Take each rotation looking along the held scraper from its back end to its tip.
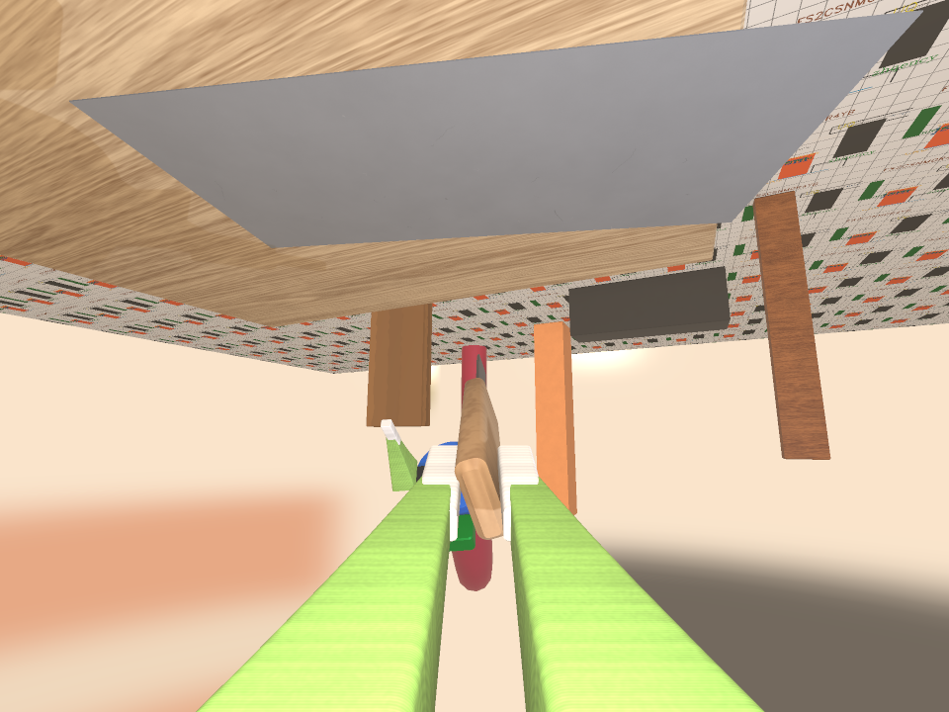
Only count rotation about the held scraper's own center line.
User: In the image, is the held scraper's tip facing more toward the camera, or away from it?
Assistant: Away
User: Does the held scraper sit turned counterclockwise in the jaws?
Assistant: Yes
